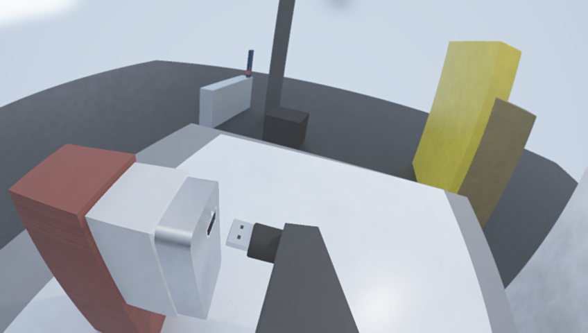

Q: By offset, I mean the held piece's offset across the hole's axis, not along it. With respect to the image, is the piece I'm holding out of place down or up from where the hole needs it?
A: down
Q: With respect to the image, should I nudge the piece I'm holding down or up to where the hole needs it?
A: up
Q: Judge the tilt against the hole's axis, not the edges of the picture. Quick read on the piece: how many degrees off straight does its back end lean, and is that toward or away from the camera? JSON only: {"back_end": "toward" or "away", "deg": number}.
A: {"back_end": "away", "deg": 5}
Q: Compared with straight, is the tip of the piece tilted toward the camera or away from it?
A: The tip is tilted 5° toward the camera.
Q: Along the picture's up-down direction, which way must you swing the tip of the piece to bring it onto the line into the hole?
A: Downward
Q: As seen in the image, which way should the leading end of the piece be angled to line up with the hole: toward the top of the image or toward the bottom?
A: bottom
